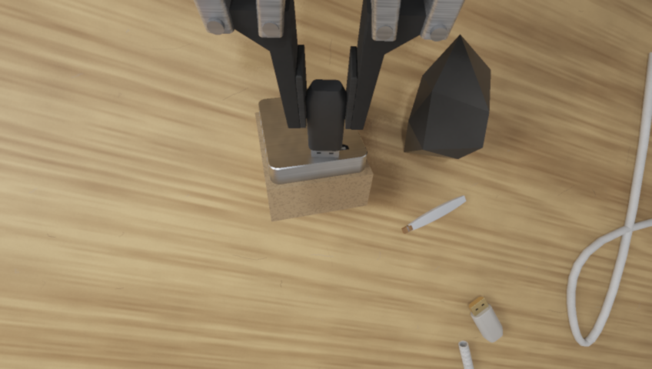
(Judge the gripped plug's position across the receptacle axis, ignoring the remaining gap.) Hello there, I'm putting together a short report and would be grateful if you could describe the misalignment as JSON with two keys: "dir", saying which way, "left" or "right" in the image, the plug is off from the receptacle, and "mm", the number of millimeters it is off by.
{"dir": "left", "mm": 5}
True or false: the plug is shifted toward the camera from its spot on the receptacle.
True
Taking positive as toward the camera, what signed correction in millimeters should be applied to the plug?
-6 mm
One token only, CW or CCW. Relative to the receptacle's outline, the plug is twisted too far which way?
CW
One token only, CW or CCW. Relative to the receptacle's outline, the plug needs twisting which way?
CCW
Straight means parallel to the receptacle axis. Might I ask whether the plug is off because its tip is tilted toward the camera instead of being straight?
No
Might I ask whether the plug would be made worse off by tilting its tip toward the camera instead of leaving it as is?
No
